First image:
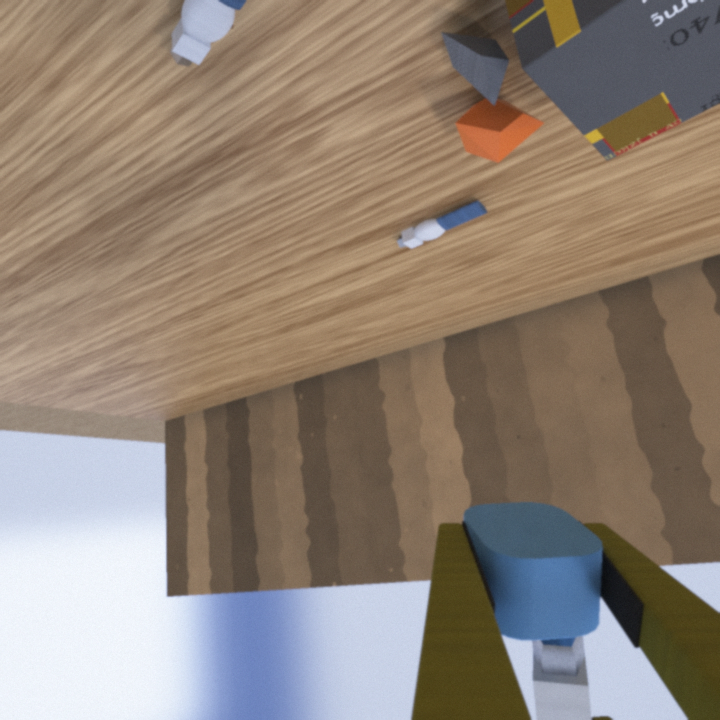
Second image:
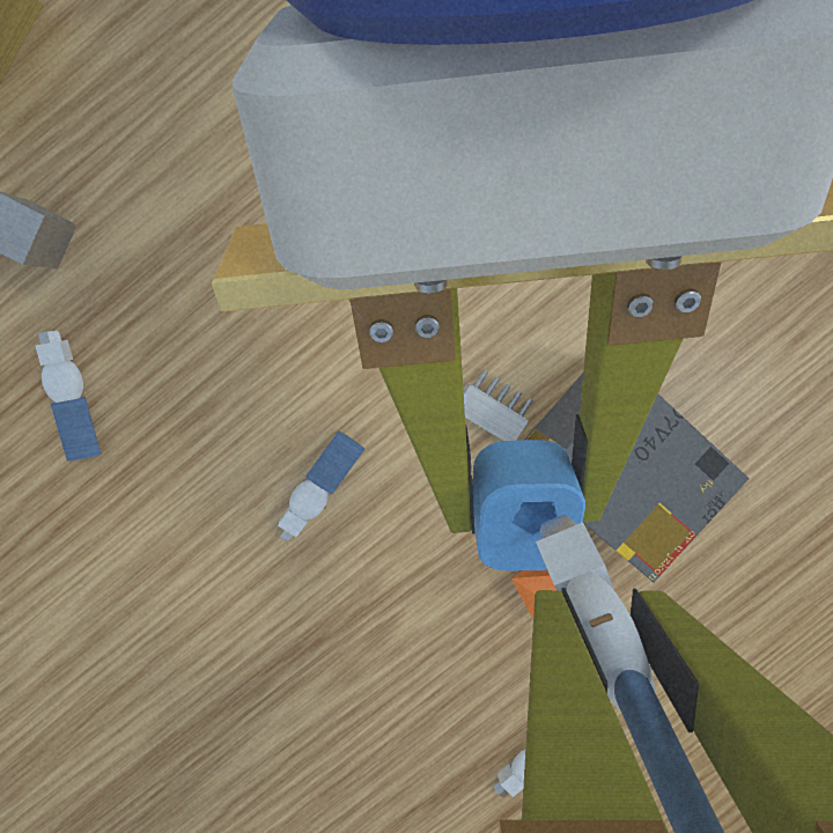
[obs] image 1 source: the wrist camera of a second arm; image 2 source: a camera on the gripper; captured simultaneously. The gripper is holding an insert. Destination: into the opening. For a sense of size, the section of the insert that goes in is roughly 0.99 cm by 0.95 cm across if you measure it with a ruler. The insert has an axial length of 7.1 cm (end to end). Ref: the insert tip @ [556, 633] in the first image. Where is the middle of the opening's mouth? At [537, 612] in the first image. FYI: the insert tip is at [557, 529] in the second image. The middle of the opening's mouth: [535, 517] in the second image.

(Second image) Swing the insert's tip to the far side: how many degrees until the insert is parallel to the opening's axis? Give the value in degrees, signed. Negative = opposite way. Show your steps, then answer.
If it were straight, the insert would be seen about 46° from end-on
It's seen about 52° from end-on
Its rear end leans 52 - 46 = 6° to the far side, so its tip points to the near side
=> 6
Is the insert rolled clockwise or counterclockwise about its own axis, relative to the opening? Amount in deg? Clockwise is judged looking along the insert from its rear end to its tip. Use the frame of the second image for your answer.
Counterclockwise, 24 degrees
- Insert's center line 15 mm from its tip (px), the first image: [562, 698]
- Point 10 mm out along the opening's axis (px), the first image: [536, 659]
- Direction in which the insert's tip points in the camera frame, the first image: [-0.14, -0.97, -0.17]
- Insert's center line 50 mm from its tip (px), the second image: [670, 771]
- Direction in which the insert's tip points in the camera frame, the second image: [-0.17, -0.59, 0.79]
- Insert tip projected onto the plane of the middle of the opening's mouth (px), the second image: [552, 515]
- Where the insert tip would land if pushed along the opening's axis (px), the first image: [557, 612]
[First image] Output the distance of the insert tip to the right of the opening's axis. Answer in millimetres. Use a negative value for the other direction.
3.6
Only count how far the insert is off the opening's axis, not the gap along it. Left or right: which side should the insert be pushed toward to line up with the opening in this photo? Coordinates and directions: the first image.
left
